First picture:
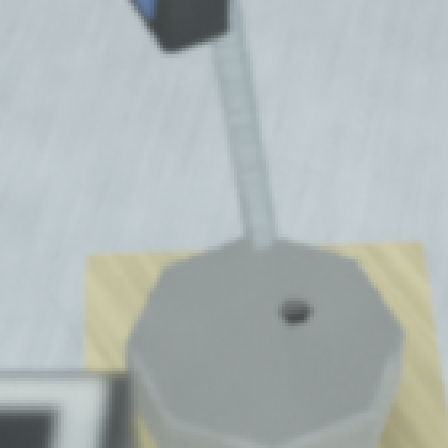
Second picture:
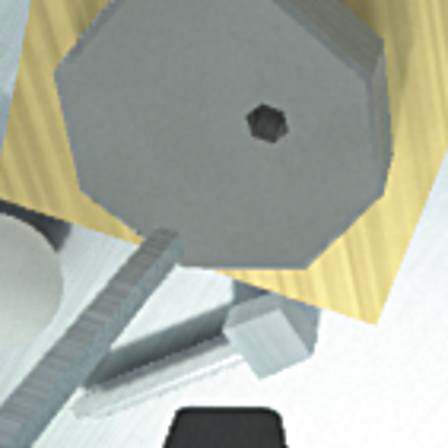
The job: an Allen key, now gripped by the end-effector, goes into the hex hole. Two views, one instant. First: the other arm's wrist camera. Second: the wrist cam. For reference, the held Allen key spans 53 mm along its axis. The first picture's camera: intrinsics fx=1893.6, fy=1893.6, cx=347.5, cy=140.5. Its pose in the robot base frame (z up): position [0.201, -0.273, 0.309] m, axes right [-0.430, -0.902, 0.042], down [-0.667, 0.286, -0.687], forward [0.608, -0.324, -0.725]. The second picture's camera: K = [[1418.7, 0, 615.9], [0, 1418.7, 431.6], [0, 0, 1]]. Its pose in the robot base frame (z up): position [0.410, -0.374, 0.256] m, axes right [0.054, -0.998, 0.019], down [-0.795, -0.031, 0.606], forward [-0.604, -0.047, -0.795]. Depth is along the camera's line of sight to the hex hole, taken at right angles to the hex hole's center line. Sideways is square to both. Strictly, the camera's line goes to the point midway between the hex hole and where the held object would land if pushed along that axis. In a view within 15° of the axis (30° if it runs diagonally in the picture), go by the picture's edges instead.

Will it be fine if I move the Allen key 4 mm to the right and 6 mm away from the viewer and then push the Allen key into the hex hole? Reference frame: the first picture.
No. Tilt the Allen key's rear end 7.2° to the right and 2.6° toward the viewer, pivoting on its tip. Roll it 4.0° clockwise, as seen from its rear end. Then make that move, and guide it straight in.
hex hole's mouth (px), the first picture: [295, 311]
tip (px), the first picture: [261, 238]
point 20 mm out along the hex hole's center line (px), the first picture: [299, 211]
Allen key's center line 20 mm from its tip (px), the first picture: [241, 120]
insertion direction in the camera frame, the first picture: [-0.04, 0.69, 0.73]
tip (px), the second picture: [166, 244]
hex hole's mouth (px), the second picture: [267, 123]
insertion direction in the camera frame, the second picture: [-0.02, -0.61, 0.80]
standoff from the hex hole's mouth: 21 mm
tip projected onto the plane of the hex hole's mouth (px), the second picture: [211, 148]
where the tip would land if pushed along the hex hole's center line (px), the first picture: [260, 344]
